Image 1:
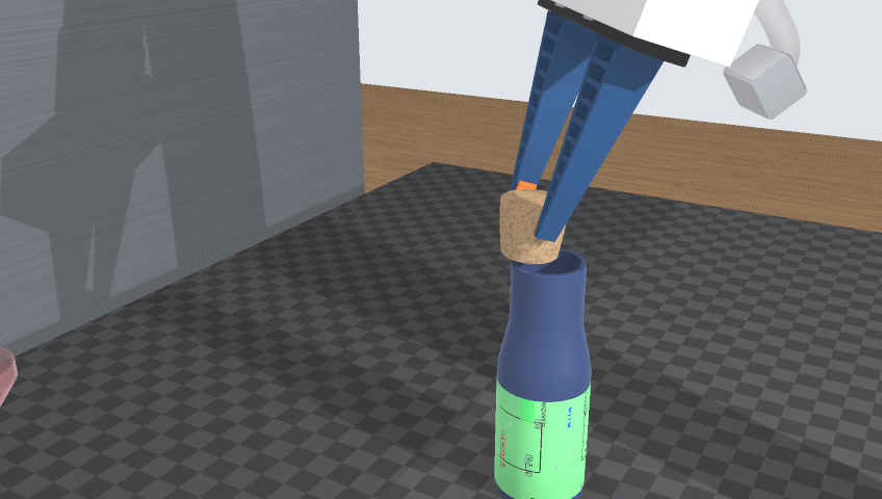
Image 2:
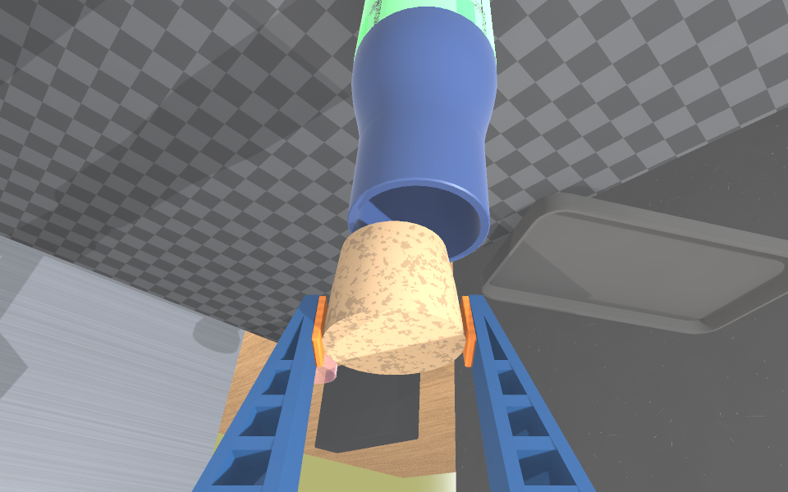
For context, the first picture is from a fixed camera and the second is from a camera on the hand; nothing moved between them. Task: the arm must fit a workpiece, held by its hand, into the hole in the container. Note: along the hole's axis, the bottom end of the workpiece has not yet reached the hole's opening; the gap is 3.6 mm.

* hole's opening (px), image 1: [548, 261]
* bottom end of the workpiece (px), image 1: [529, 251]
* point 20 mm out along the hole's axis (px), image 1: [550, 224]
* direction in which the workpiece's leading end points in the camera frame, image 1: [-0.06, 0.91, 0.41]
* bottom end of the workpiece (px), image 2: [393, 255]
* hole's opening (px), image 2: [417, 228]
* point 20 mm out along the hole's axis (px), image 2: [415, 293]
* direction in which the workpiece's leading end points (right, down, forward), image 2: [0.00, -0.78, 0.62]
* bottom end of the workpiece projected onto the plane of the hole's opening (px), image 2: [394, 245]
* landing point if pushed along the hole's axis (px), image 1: [529, 258]
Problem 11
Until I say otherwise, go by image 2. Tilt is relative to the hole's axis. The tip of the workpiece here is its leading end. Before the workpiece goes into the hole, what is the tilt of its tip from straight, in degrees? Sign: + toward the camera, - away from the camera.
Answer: -3°
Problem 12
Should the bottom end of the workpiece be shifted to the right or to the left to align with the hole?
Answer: right
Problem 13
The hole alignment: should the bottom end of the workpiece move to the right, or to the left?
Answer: right
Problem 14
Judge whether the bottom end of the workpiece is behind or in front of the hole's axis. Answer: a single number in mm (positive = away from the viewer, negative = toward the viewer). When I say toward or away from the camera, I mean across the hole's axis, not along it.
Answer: +8.4
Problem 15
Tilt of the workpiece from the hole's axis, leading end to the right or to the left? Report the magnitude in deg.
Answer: 3° left
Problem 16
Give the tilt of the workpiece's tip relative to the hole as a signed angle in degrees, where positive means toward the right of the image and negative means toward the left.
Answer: -3°
